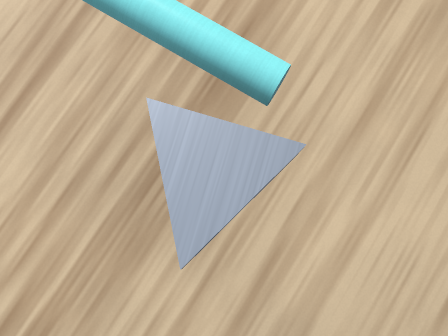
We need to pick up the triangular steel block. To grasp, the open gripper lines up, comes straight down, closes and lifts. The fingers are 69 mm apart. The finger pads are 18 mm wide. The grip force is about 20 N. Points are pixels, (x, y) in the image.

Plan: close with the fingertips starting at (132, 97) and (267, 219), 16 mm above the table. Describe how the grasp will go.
It's held firmly, and lifts cleanly.
